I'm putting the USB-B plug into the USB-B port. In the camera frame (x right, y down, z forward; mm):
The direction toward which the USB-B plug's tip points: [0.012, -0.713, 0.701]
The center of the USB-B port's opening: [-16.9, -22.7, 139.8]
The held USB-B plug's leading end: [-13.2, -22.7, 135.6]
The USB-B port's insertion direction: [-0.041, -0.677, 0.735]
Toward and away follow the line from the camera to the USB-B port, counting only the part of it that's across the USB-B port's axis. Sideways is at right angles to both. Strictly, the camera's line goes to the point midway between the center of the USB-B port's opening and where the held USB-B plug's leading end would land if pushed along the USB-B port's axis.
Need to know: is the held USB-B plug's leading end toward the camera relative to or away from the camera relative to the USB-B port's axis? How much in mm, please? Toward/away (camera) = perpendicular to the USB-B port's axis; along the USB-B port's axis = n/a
toward, 3 mm

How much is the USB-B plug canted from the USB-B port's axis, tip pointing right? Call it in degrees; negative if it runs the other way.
3

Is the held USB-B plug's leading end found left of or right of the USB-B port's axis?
right

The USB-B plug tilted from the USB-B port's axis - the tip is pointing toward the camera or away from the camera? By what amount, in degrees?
toward, 3°
